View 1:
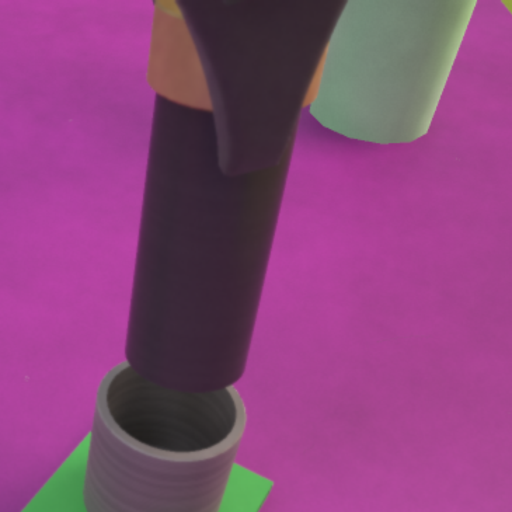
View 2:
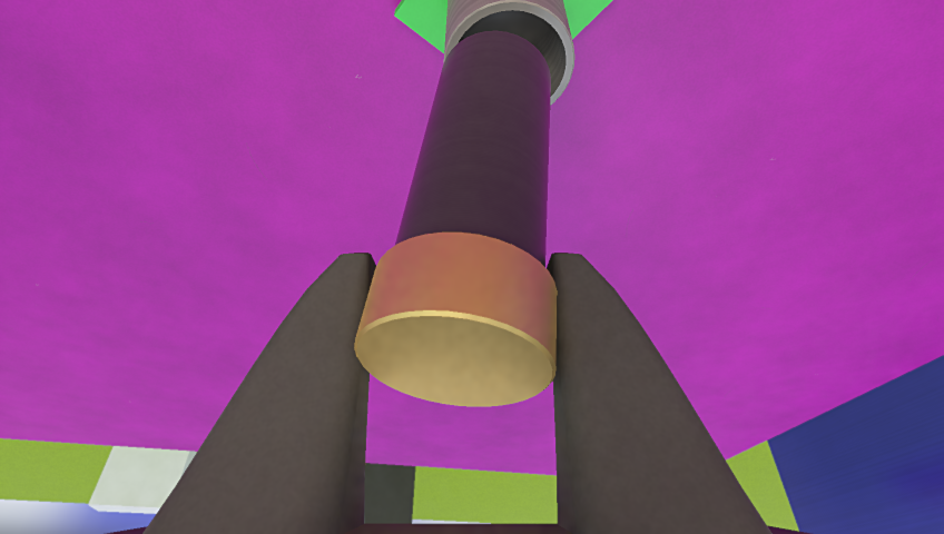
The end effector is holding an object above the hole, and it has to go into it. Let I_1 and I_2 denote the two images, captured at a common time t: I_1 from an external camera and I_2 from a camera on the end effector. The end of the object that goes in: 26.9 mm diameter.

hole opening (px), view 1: [171, 403]
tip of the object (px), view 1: [184, 355]
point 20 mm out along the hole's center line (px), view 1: [186, 337]
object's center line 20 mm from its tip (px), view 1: [197, 278]
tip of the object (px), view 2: [495, 84]
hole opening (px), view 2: [508, 67]
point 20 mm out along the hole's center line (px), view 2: [512, 114]
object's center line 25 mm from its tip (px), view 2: [485, 151]
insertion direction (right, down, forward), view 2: [0.00, -0.79, 0.61]
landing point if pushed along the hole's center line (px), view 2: [494, 59]
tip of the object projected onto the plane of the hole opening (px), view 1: [176, 391]
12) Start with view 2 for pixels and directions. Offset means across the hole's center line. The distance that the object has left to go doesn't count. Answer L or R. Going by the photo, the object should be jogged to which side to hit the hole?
R
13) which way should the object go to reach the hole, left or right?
right
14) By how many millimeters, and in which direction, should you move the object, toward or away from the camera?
3 mm away from the camera
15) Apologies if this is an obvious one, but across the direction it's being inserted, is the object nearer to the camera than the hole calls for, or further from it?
nearer
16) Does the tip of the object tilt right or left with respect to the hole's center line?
right
